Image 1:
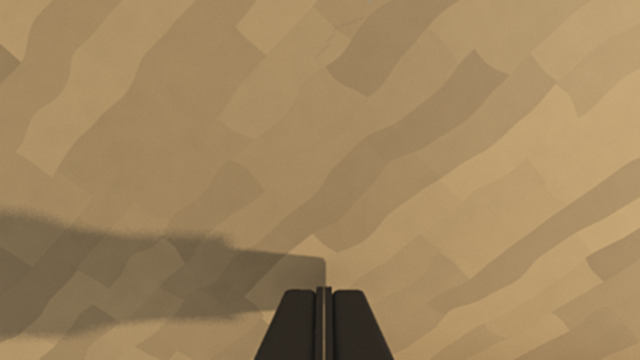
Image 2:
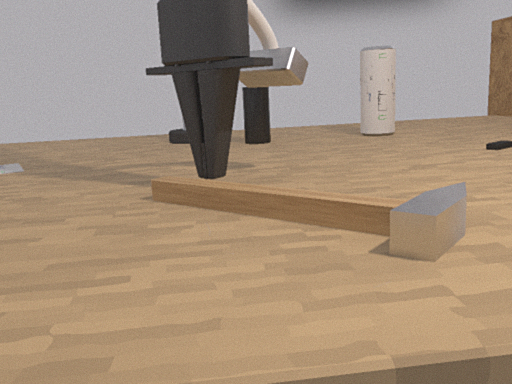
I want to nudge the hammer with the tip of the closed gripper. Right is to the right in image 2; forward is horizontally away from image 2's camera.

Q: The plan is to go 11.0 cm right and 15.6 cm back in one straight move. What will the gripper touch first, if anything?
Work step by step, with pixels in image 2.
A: Path of the gripper's tip: (212, 177) to (402, 221)
Height above the table: 0.9 cm to 0.9 cm
After 9.3 cm, a finger hits the hammer at (276, 186).
Answer: The hammer
